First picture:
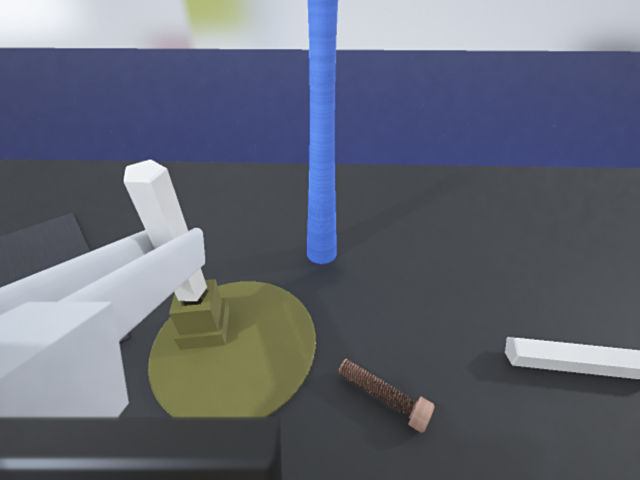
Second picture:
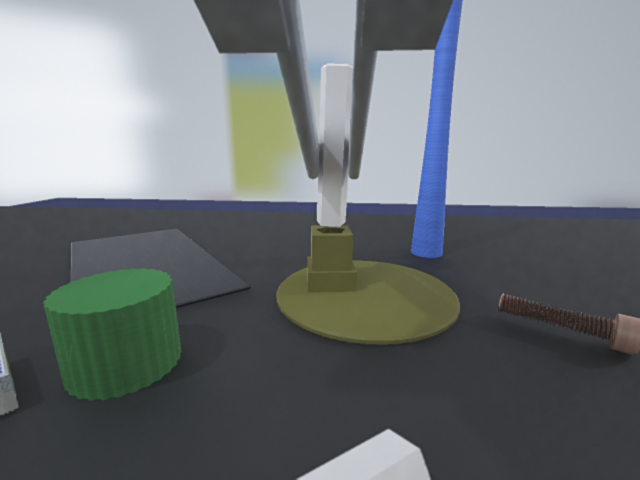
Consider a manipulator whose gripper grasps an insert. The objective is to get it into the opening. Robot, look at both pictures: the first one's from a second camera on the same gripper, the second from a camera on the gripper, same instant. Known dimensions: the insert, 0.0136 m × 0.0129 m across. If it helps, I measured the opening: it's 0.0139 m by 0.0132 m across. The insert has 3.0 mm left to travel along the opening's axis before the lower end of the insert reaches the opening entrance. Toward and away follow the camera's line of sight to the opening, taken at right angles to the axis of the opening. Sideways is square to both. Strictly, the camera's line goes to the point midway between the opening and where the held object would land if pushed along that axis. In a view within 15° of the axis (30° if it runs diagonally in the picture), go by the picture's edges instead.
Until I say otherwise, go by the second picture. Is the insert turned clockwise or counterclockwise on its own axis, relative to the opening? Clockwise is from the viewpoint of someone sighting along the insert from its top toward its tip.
Clockwise
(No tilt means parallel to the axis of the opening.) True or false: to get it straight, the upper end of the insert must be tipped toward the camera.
False
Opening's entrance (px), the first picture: (193, 295)
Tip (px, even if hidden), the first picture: (191, 291)
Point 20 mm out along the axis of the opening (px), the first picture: (182, 265)
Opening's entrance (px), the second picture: (330, 230)
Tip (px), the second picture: (330, 224)
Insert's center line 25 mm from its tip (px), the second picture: (333, 170)
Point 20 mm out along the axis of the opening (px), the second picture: (331, 187)
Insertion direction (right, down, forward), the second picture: [0.00, 0.96, 0.27]
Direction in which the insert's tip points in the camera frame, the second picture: [-0.03, 0.94, 0.34]
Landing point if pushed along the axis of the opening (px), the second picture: (330, 230)
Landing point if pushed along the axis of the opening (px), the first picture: (193, 295)
